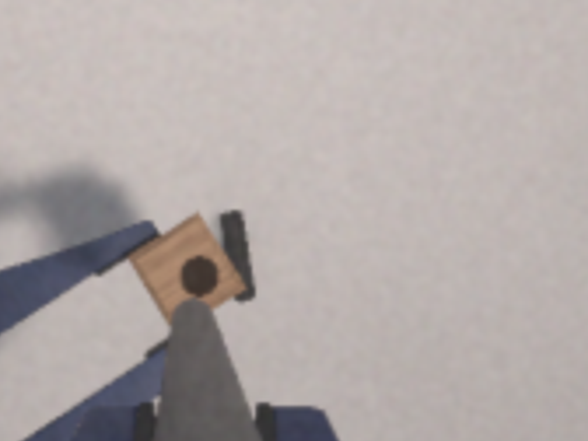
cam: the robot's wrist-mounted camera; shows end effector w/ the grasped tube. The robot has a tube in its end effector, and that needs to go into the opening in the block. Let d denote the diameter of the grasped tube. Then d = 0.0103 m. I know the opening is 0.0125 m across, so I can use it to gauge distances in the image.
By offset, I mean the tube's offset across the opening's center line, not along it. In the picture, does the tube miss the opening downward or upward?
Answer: It misses downward in the picture.
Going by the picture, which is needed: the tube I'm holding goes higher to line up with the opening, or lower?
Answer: higher
